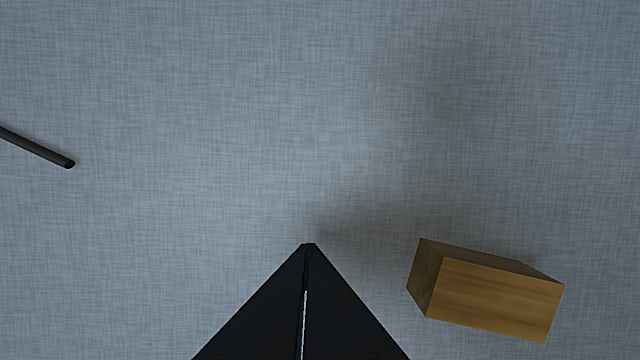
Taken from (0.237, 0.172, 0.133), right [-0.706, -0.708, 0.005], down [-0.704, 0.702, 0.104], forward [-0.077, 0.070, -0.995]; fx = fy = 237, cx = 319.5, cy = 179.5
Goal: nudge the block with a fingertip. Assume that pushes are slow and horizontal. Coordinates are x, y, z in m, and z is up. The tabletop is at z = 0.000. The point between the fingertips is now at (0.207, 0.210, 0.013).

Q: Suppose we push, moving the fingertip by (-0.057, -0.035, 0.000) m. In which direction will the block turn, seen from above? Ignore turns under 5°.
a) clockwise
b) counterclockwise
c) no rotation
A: c

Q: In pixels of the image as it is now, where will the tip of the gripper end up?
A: (430, 275)

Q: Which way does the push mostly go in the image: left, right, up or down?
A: right

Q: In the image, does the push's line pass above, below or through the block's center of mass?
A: Through it
